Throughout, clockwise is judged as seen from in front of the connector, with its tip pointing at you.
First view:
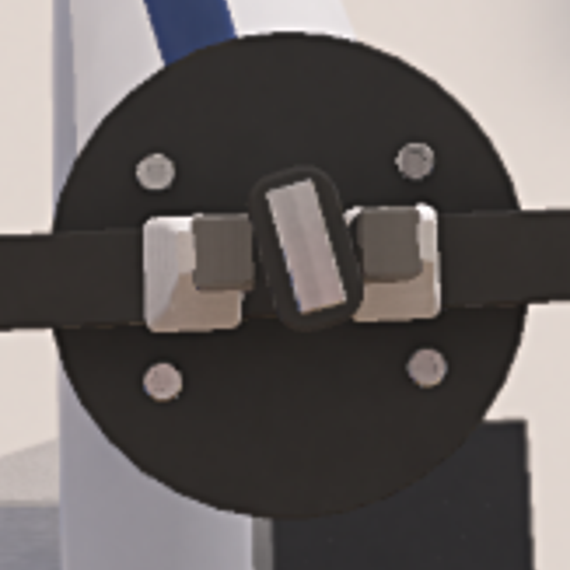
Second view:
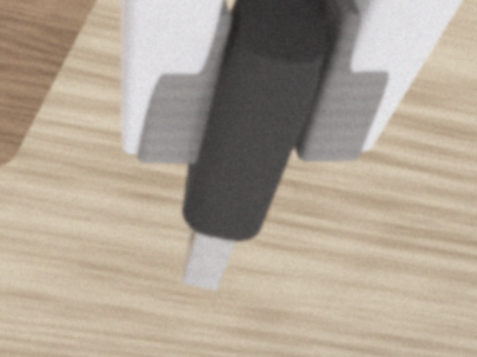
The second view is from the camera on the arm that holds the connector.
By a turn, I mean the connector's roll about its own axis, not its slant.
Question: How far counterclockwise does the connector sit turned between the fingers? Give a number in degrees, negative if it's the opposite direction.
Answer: 13
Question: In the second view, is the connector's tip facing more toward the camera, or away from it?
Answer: Away
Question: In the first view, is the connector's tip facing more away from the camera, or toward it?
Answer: Toward
